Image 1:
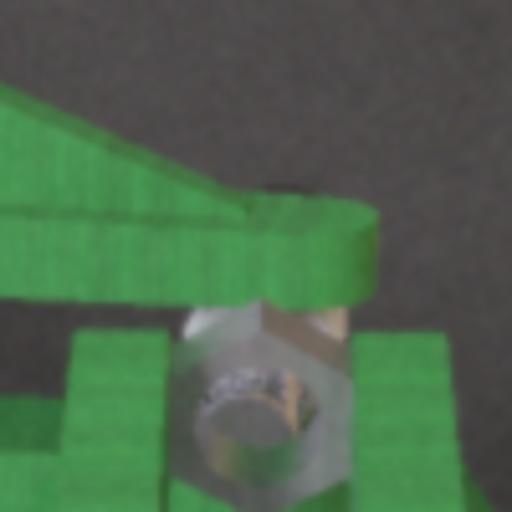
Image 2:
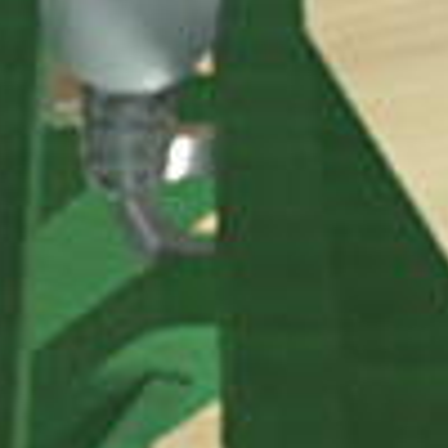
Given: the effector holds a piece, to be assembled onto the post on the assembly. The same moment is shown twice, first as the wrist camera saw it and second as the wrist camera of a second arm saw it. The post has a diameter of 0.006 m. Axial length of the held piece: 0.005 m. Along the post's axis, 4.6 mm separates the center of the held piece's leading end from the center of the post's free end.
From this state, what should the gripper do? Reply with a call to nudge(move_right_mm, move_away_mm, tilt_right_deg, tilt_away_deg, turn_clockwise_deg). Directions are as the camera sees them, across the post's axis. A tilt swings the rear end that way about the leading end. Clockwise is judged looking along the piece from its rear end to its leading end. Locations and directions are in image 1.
nudge(-0.3, 4.8, -4, -3, 0)
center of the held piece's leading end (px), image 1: x=260, y=390
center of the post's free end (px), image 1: x=246, y=441
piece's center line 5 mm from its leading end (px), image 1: x=260, y=427
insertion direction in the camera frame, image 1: [-0.01, -0.27, 0.96]
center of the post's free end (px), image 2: x=127, y=160
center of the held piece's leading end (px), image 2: x=197, y=184
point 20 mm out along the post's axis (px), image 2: x=125, y=306
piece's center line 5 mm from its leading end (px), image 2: x=190, y=218
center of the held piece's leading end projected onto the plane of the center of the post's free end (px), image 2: x=200, y=147
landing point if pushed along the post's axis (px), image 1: x=265, y=363
